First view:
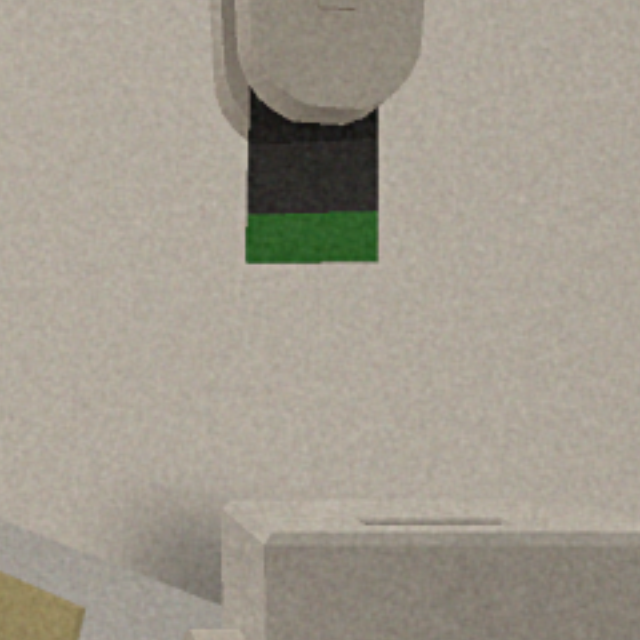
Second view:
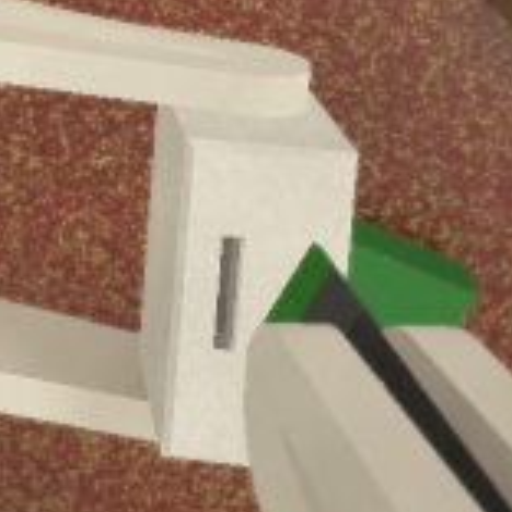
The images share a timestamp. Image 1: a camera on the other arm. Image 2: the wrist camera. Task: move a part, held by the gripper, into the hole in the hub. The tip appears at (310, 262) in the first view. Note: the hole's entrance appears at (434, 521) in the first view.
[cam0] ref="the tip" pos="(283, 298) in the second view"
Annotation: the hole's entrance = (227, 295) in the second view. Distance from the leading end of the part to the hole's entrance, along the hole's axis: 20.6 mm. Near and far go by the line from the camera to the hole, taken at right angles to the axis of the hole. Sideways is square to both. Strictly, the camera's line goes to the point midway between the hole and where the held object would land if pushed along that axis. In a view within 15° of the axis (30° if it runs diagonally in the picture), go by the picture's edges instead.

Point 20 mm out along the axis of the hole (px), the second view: (269, 406)
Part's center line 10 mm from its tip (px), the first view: (311, 143)

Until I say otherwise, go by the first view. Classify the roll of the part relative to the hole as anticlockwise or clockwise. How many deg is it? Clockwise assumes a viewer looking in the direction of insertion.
24.8° clockwise

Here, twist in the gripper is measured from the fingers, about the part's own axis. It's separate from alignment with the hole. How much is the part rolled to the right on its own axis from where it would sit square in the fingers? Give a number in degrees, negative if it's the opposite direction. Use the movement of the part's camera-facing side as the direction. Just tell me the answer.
-26.2
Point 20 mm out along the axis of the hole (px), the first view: (427, 270)

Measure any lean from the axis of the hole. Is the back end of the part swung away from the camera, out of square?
Yes

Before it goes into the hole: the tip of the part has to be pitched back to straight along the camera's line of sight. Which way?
Away from the lens
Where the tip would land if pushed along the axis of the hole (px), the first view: (315, 521)

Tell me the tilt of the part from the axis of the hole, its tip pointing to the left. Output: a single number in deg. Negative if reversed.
1.3
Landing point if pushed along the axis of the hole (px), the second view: (237, 200)
